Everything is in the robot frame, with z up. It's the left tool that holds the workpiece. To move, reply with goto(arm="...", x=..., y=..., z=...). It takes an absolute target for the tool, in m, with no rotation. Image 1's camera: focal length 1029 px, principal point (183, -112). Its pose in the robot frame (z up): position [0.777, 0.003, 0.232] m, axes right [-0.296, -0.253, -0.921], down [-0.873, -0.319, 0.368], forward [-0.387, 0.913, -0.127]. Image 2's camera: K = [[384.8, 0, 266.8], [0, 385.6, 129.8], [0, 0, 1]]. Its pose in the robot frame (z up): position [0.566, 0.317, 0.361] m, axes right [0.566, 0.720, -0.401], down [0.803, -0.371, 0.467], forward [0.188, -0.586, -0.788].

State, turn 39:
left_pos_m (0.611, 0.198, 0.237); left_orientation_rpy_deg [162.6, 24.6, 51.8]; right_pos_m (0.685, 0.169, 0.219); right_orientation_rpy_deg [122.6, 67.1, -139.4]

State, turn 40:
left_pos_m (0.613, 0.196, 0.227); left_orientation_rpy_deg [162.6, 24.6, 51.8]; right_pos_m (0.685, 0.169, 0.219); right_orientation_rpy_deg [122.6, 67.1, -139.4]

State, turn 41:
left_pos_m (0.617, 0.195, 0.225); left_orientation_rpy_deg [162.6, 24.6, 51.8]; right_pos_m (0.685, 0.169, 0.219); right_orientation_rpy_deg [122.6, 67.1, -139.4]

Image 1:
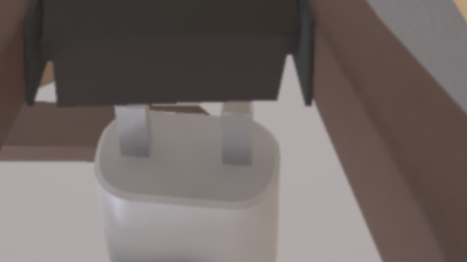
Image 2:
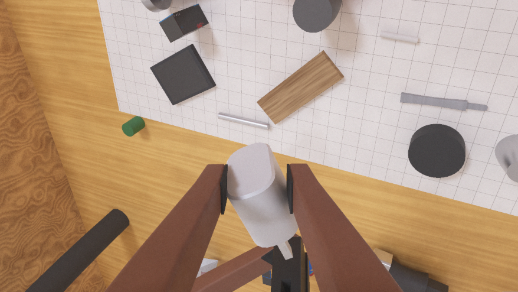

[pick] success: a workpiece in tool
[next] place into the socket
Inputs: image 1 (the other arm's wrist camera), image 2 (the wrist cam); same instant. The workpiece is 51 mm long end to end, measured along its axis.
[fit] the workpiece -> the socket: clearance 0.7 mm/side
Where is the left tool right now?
(0.617, 0.195, 0.225)

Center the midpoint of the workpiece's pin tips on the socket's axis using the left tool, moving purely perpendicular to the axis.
goto(arm="left", x=0.617, y=0.193, z=0.230)

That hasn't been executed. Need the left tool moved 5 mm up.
goto(arm="left", x=0.617, y=0.195, z=0.230)

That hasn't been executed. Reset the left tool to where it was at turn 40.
goto(arm="left", x=0.613, y=0.196, z=0.227)
